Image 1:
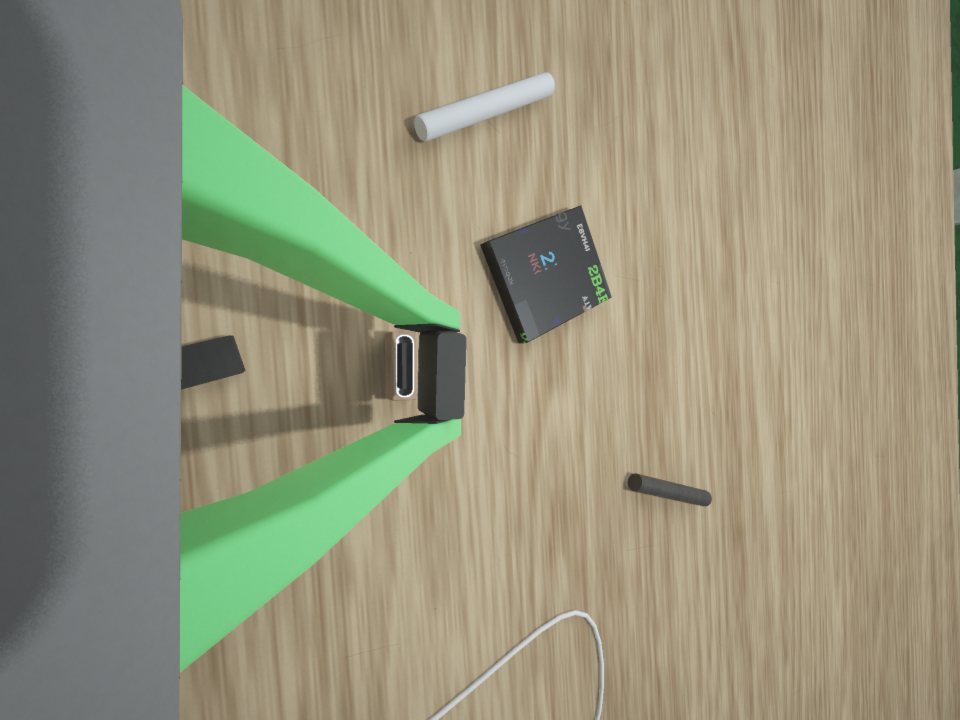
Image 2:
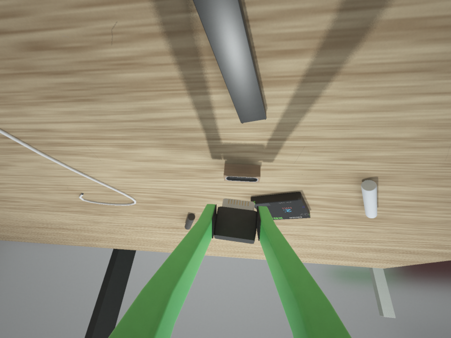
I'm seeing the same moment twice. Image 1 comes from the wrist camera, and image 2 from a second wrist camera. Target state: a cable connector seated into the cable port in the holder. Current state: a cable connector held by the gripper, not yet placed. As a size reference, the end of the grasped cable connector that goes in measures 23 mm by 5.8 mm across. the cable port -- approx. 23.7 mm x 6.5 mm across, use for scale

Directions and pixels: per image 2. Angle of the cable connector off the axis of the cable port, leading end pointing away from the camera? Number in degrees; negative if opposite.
4
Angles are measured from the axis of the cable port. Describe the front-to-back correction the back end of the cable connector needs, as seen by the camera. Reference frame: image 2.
Leaning away from the camera
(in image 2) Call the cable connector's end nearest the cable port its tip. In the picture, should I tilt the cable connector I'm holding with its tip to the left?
Yes
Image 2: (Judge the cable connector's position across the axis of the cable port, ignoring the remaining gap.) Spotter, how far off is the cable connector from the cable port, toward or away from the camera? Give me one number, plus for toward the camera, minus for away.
-2 mm
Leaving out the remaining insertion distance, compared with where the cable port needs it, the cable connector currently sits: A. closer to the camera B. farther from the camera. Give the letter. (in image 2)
B
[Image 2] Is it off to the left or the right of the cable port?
left
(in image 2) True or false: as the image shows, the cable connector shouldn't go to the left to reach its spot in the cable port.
True
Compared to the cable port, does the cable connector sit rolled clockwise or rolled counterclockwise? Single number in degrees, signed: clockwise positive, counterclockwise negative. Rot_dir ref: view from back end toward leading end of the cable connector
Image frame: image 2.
1
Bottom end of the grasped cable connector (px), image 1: (425, 369)
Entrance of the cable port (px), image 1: (405, 366)
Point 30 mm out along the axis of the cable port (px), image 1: (433, 366)
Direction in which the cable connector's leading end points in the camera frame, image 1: [-0.41, -0.07, 0.91]
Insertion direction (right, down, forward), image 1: [-0.48, 0.00, 0.88]
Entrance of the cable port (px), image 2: (241, 179)
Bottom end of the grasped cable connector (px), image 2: (238, 201)
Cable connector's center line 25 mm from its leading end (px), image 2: (234, 235)
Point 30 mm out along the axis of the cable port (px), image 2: (239, 218)
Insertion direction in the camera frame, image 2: [0.08, -0.88, 0.48]
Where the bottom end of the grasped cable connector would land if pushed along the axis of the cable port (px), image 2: (239, 180)
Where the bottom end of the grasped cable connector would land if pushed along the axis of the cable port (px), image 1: (409, 369)
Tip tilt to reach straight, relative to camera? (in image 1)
4° toward the camera.
